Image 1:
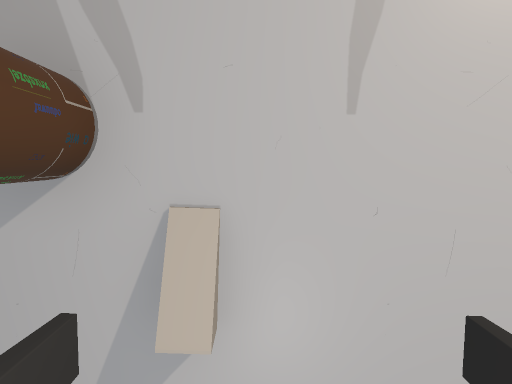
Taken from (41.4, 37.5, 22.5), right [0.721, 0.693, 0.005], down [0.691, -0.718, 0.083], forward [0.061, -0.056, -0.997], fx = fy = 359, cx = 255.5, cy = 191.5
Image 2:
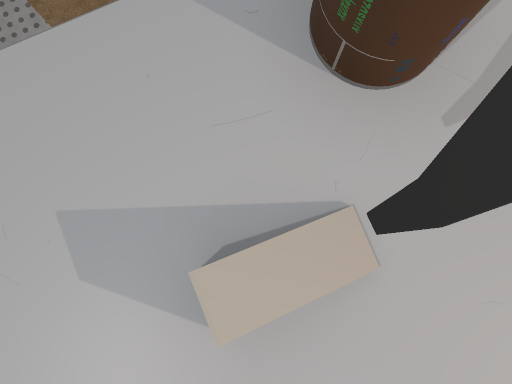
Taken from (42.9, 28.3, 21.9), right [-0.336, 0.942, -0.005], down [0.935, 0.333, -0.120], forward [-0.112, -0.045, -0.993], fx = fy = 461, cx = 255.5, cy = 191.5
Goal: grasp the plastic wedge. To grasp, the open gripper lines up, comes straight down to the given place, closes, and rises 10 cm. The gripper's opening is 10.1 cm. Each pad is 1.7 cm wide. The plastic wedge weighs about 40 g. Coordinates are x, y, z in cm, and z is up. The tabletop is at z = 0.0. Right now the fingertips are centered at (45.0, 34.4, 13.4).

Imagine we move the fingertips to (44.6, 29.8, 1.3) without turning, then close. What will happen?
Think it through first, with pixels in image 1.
Open fingertips: (120, 289) and (287, 290)
Their height above the table: 1.3 cm
Way in: clear.
The fingers overlap it by 1.2 cm from their tips.
Width at the pads: 3.1 cm
Once gripped, the pads press on it head-on.
Weight: about 40 g
Center of mass: (190, 290), 0.1 cm horizontally from the middle of where it's gripped
The pads can hold that.
Answer: It's held firmly, and lifts cleanly.

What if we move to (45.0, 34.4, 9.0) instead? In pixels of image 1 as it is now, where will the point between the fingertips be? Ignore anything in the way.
(266, 286)

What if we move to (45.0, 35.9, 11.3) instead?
(302, 277)
